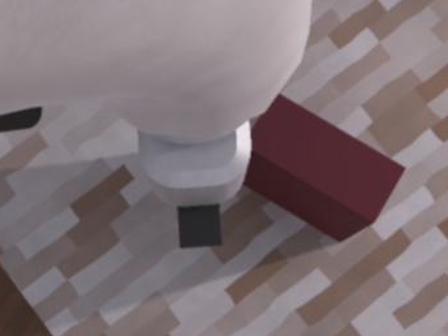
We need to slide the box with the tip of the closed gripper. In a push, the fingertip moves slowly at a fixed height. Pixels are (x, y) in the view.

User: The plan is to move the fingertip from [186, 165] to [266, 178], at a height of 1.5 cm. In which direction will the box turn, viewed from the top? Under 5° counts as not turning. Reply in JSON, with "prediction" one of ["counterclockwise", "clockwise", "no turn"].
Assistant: {"prediction": "no turn"}
